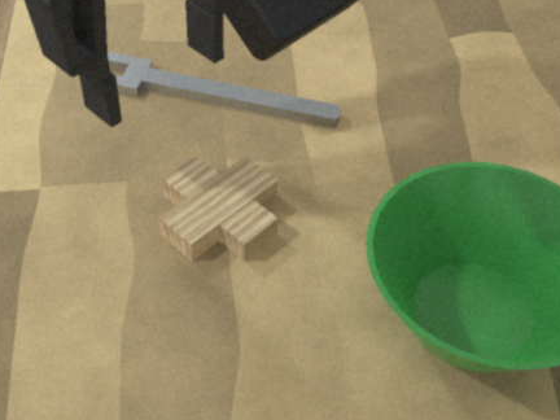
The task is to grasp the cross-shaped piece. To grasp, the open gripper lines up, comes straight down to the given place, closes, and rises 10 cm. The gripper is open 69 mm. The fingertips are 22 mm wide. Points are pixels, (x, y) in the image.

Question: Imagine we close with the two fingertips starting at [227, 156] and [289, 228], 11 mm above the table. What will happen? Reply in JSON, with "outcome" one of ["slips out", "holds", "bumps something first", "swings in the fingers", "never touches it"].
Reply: {"outcome": "holds"}
